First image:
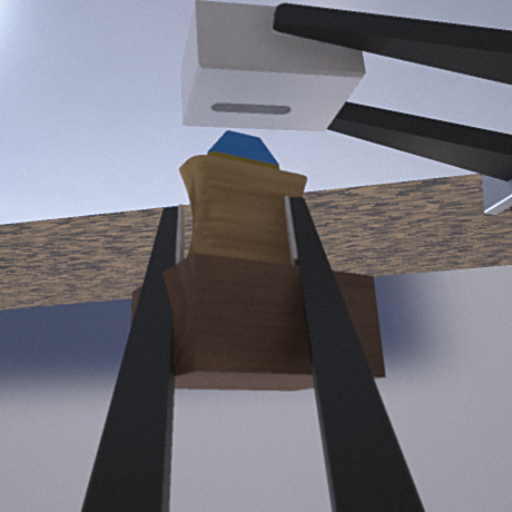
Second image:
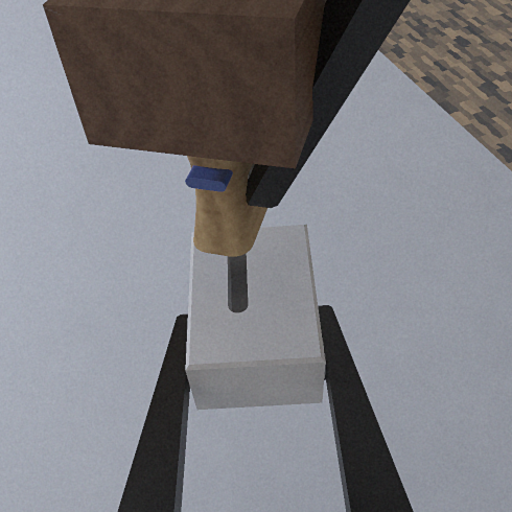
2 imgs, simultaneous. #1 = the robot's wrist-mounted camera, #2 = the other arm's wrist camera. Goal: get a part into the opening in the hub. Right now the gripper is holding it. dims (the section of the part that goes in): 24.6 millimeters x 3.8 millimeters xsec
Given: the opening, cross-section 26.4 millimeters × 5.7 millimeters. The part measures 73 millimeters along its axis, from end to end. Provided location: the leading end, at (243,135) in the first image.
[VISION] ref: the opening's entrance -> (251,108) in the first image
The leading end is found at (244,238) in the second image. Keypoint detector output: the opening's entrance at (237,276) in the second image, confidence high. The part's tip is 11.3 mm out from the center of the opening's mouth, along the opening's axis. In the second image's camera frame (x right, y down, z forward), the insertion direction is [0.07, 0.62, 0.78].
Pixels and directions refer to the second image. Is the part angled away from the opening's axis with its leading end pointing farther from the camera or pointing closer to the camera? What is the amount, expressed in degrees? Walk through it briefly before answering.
If it were straight, the part would be seen about 45° from end-on
It's seen about 46° from end-on
Its tail end leans 46 - 45 = 1° farther from the camera, so its leading end points closer to the camera
=> Closer, 1°
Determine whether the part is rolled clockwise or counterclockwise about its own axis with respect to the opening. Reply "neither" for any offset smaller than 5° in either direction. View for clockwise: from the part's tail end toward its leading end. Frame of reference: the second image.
Clockwise
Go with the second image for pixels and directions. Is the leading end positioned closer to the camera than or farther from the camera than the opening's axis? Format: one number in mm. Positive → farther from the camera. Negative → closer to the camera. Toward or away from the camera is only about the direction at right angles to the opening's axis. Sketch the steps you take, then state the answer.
The second image: leading end at (244,238), opening at (237,276)
The first image: leading end at (243,135), opening at (251,108)
Let g be the gap along the axis, d the offset away from the second image's camera, and s the offset to the right in the second image
s ≈ 3.2 mm
In the second image it looks 10.4 mm out along the axis: 0.65 g + 0.76 d - 0.01 s = 10.4
In the first image it looks 7.8 mm out along the axis: 0.87 g - 0.1 d - 0.49 s = 7.8
Solving: g = 11.2 mm, d = 4.1 mm
=> +4.1
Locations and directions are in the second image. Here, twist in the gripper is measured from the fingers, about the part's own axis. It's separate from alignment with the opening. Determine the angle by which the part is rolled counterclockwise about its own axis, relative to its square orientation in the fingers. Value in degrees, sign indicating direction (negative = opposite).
-32
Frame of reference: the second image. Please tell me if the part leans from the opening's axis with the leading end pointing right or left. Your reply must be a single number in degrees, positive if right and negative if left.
0
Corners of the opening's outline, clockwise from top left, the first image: (213,102), (292,106), (288,115), (210,111)
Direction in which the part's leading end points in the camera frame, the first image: [-0.02, -0.92, 0.39]
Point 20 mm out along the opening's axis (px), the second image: (231,227)
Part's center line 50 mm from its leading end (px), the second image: (227,68)
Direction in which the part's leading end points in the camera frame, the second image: [0.07, 0.64, 0.77]
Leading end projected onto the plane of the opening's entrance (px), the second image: (247,265)
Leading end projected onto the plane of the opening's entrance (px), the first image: (240,103)
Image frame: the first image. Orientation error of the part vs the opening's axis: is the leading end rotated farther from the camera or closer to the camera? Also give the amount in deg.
Farther, 1°
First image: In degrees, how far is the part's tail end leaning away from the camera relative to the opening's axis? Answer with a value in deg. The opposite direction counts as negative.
-1
